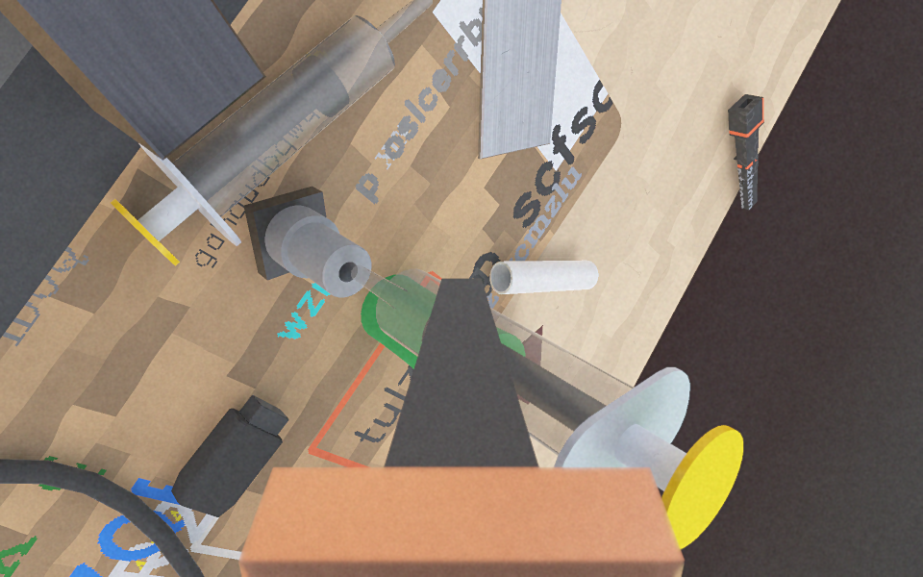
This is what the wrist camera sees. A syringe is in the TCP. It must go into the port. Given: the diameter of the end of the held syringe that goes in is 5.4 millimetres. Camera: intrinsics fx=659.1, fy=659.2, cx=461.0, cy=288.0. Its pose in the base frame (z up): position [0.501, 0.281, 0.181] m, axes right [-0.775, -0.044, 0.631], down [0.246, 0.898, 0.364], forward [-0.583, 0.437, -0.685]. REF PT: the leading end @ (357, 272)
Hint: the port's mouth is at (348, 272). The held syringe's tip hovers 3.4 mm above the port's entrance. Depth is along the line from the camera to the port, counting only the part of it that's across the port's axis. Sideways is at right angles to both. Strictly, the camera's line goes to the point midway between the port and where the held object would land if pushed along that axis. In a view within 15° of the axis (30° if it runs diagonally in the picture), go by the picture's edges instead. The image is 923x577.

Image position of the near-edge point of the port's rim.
(341, 267)
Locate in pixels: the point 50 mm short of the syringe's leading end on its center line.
(479, 349)
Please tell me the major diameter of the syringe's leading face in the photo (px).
16 px
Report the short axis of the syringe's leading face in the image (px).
13 px
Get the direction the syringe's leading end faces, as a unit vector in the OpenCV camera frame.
[-0.63, -0.35, 0.69]
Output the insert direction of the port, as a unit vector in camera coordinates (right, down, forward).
[-0.63, -0.36, 0.69]
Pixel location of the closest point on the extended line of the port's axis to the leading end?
(354, 276)
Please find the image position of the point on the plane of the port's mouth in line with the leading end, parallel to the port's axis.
(351, 268)
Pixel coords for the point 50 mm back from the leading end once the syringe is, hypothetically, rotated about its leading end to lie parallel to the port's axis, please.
(479, 353)
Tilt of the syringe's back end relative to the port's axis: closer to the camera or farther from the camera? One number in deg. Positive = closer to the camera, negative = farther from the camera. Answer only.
1
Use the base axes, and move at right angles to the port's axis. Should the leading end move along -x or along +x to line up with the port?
+x
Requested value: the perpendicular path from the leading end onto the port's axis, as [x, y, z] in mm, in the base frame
[1.0, 0.9, 0.0]
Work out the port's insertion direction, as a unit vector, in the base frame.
[0.00, 0.00, -1.00]
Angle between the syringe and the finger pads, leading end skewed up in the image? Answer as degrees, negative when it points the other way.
0
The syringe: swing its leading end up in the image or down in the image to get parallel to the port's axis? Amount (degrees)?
up, 1°
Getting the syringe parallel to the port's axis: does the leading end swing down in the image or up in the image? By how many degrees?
up, 1°
